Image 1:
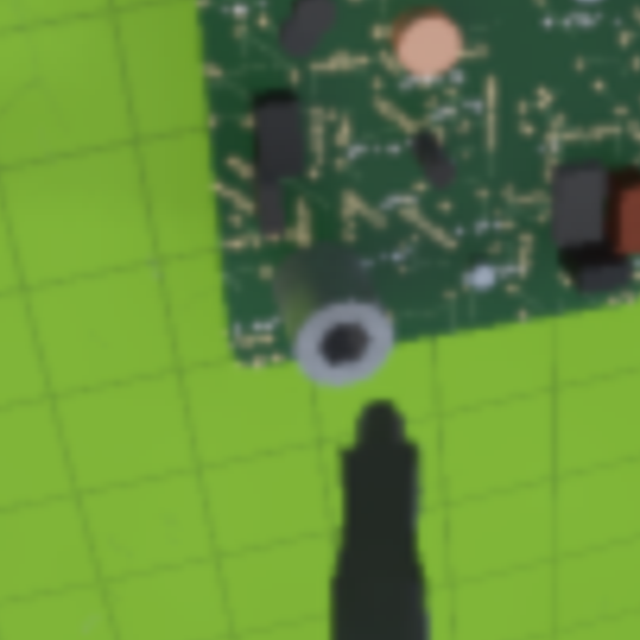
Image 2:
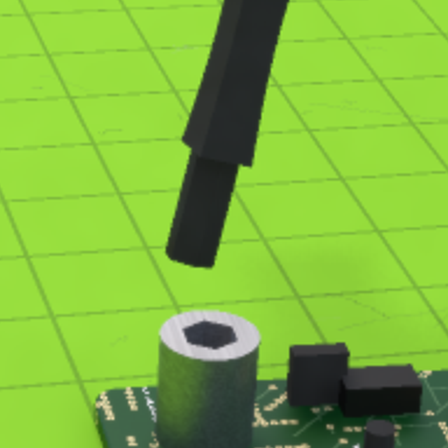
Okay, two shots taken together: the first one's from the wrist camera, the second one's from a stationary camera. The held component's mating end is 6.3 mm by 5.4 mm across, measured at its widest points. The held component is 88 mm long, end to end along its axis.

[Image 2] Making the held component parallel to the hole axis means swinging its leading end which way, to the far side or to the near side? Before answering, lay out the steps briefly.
If it were straight, the held component would be seen about 62° from end-on
It's seen about 79° from end-on
Its tail end leans 79 - 62 = 17° to the far side, so its leading end points to the near side
Final answer: Far side
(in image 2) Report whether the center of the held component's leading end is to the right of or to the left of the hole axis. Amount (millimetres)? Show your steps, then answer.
Leading end at [188, 261], hole at [210, 334]
Gap along the axis ≈ 11.2 mm
Pushed straight in, it lands at [183, 342]
Its miss has a component of 25.8 px left
Scale that way ≈ 8.15 px/mm
Offset = 25.8 / 8.15 = 3.2 mm
Final answer: 3.2 mm left
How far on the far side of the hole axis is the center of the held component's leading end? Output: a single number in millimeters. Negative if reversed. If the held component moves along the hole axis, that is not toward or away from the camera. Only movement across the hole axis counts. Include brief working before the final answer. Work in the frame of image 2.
Image 2: leading end at [188, 261], hole at [210, 334]
Image 1: leading end at [380, 420], hole at [344, 344]
Let g be the gap along the axis, d the offset away from image 2's camera, and s the offset to the right in image 2
s ≈ -3.2 mm
In image 2 it looks 8.6 mm out along the axis: 0.87 g + 0.49 d = 8.6
In image 1 it looks 0.5 mm across the axis (right is positive): -0.87 d + 0.48 s = 0.5
Solving: g = 11.2 mm, d = -2.3 mm
Final answer: -2.3
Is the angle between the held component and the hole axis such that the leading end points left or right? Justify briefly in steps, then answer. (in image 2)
Leading end at [188, 261]
20 mm back along its center line: [230, 100]
If it were straight, that would be at [197, 108]
The difference has a component of 31.7 px right
At about 8.51 px/mm, that's 31.7 / 8.51 = 3.7 mm
Its tail end leans asin(3.7 / 20) = 11° that way, so its leading end points left
Final answer: Left
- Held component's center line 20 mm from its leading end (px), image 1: [380, 497]
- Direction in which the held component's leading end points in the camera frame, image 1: [0.00, -0.31, 0.95]
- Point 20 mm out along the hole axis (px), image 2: [219, 188]
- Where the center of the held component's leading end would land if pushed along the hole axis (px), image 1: [357, 365]
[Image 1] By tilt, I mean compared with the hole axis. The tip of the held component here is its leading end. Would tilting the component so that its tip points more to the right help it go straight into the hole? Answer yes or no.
no
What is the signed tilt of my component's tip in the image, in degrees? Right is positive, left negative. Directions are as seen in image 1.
9°
